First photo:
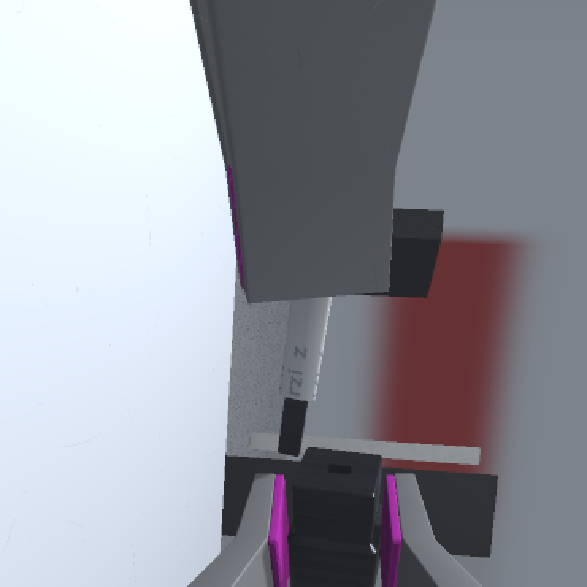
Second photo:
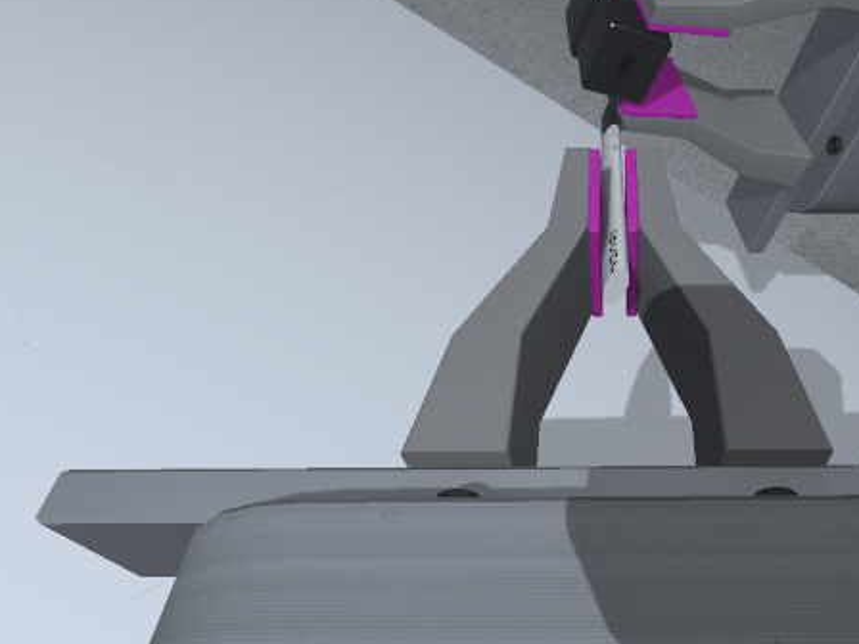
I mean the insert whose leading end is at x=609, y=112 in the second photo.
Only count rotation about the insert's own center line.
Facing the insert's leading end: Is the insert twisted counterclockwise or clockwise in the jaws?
counterclockwise
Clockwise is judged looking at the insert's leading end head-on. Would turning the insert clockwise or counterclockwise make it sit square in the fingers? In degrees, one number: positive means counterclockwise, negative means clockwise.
-21
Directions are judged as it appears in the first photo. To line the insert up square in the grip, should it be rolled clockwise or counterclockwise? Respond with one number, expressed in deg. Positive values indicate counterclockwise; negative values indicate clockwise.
21
